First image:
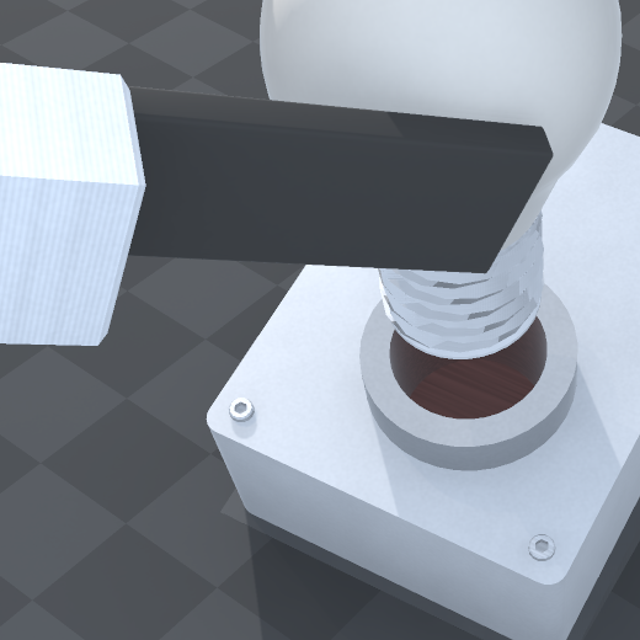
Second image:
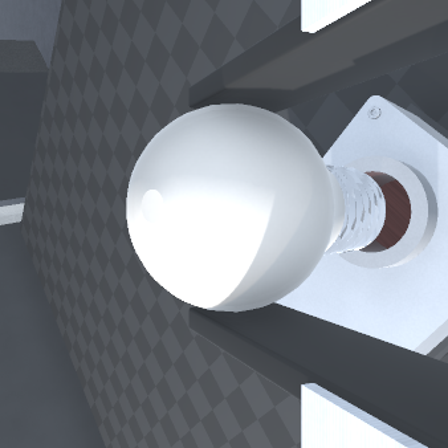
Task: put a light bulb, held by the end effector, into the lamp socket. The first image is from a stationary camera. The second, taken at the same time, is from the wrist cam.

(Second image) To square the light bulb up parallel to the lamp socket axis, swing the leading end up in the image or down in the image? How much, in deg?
Down, 2.6°
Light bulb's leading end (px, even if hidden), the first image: (463,296)
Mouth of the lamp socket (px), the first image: (468,349)
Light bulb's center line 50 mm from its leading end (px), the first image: (442,69)
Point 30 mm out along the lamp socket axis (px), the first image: (458,247)
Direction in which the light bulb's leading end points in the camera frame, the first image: [0.08, 0.50, 0.86]
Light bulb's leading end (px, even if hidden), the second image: (347,210)
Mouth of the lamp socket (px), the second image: (370,211)
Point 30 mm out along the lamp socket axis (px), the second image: (324,206)
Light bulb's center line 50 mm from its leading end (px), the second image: (243,207)
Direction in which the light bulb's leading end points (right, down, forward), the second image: [0.67, 0.01, 0.74]
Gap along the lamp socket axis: 16.1 mm
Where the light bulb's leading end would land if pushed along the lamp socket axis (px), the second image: (370,212)
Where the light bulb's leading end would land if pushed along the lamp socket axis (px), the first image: (467,348)
